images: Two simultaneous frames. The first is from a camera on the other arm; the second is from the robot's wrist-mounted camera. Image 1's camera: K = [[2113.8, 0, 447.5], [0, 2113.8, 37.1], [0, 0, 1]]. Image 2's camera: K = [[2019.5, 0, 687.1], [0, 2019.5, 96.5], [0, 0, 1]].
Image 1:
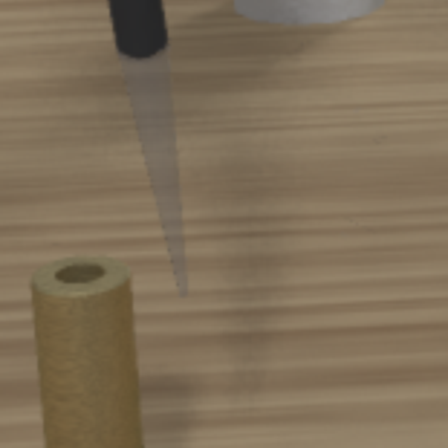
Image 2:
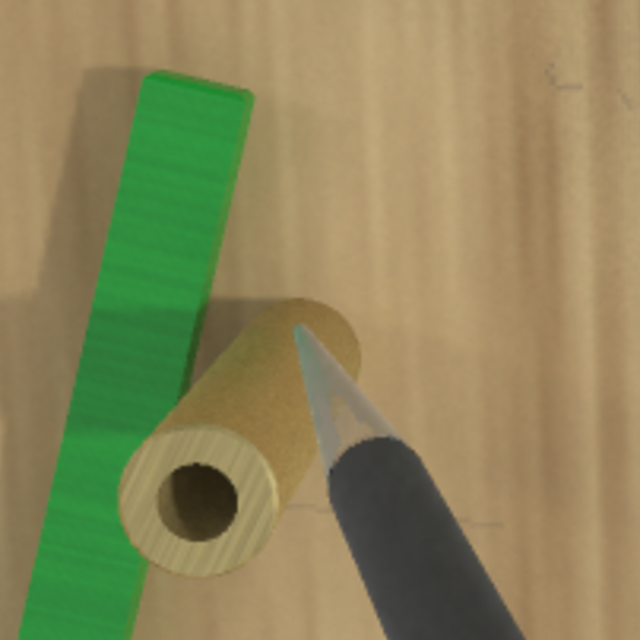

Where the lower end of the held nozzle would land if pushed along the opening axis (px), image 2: (301, 329)
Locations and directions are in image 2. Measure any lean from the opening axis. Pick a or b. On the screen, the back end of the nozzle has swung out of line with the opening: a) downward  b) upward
a
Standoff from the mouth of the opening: 0 mm
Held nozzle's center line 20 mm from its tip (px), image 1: (164, 177)
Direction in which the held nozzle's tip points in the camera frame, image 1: [0.06, 0.83, 0.55]
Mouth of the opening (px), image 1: (80, 273)
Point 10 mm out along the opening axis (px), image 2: (171, 539)
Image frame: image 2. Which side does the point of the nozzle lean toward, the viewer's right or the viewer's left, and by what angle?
The viewer's left, 16°
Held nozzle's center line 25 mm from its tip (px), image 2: (342, 414)
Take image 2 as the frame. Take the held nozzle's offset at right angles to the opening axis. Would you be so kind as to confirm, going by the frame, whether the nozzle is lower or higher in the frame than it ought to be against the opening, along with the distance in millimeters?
Higher, 15 mm
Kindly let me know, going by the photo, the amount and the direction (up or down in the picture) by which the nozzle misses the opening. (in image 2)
Up, 15 mm
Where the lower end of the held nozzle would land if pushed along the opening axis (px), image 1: (184, 296)
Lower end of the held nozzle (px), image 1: (183, 294)
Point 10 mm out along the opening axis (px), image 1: (74, 207)
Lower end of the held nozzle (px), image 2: (300, 330)
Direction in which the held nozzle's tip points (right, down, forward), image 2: [-0.31, -0.14, 0.94]
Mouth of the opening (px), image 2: (197, 502)
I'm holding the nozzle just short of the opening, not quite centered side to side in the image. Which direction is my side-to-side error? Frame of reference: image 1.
Rightward.
